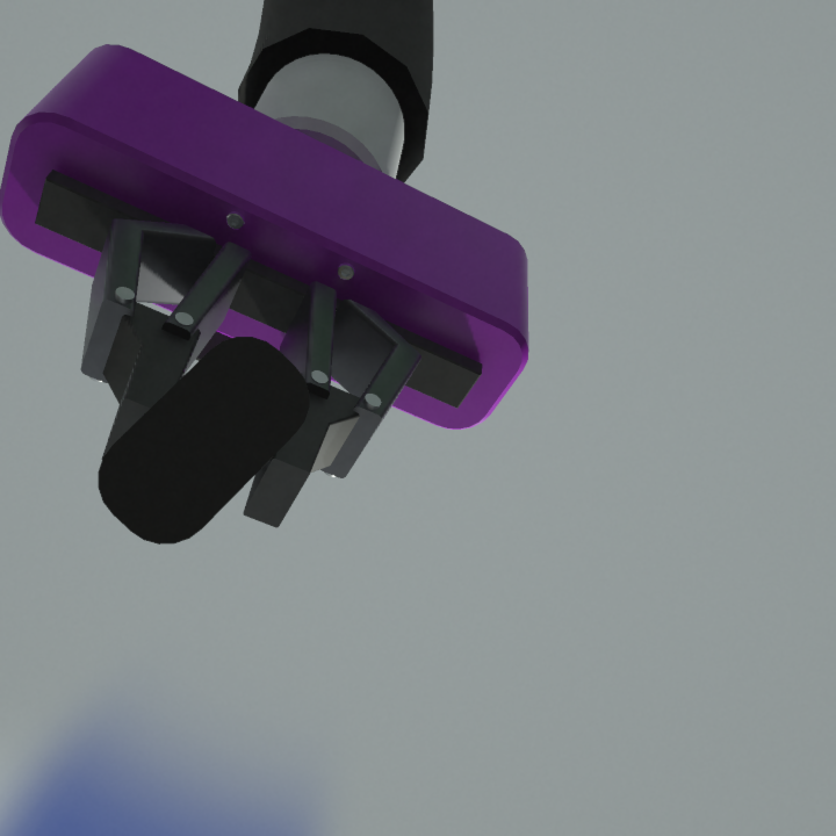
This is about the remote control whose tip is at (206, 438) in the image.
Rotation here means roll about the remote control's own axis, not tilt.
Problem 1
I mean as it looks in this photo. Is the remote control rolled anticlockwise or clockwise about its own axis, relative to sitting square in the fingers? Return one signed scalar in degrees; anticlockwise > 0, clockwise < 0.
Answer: -22

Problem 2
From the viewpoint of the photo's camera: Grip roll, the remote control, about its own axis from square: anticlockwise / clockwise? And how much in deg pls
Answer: 22 degrees clockwise

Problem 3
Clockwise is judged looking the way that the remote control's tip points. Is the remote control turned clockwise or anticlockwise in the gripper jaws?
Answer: Anticlockwise
